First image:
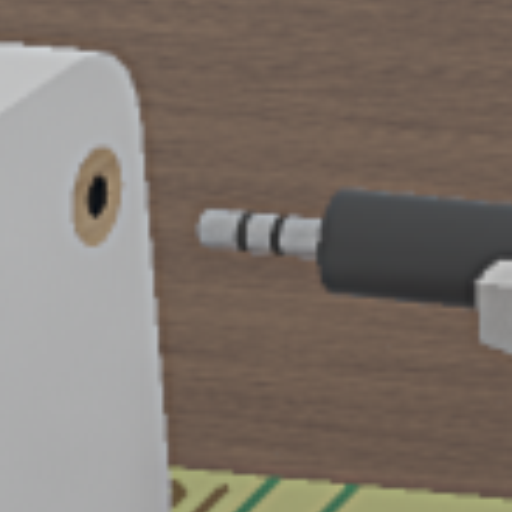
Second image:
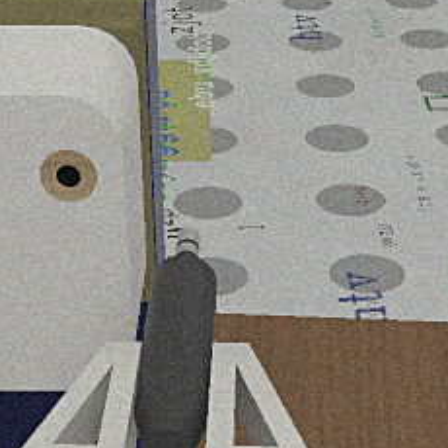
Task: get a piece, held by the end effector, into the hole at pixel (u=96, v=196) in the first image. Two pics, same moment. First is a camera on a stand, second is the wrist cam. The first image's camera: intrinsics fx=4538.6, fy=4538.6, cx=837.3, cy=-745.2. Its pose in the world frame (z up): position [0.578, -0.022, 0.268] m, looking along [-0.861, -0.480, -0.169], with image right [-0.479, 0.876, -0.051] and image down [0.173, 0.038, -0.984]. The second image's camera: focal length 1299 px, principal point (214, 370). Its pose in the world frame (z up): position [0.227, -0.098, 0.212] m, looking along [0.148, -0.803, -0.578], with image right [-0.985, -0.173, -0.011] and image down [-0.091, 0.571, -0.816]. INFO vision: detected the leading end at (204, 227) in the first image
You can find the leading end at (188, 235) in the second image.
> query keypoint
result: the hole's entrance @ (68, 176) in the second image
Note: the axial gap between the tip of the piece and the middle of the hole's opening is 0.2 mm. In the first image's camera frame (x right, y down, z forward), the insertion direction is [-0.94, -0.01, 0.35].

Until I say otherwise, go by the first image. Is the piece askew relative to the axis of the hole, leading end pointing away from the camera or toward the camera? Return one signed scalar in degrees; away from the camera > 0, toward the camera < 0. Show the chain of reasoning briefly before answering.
Leading end at (204, 227)
30 mm back along its center line: (501, 257)
If it were straight, that would be at (501, 257)
The difference has a component of 0.0 px away from the camera
At about 4.57 px/mm, that's 0.0 / 4.57 = 0.0 mm
Its back end leans asin(0.0 / 30) = 0° that way
Answer: 0
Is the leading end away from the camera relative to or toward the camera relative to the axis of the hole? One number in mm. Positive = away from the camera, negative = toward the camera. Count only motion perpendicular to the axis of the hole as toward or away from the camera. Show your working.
The first image: leading end at (204, 227), hole at (96, 196)
The second image: leading end at (188, 235), hole at (68, 176)
Let g be the gap along the axis, d the offset away from the first image's camera, and s the offset downward in the first image
s ≈ 1.8 mm
In the first image it looks 10.0 mm out along the axis: 0.87 g + 0.49 d = 10.0
In the second image it looks 20.1 mm across the axis (right is positive): 0.99 d - 0.11 s = 20.1
Solving: g = -0.1 mm, d = 20.5 mm
Answer: 20.5
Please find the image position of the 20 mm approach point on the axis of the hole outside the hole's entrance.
(300, 216)
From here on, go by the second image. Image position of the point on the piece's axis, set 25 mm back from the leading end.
(180, 324)
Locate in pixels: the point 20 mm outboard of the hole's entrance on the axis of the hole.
(50, 242)
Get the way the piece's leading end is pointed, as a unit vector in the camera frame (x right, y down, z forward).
[0.03, -0.58, 0.82]
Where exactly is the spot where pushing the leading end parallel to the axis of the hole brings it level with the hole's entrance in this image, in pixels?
(189, 234)
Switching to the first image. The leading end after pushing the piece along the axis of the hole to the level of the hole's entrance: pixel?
(202, 227)
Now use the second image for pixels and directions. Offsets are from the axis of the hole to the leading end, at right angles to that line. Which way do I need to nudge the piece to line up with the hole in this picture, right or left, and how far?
Left, 19.5 mm
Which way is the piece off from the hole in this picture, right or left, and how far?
Right, 19.5 mm
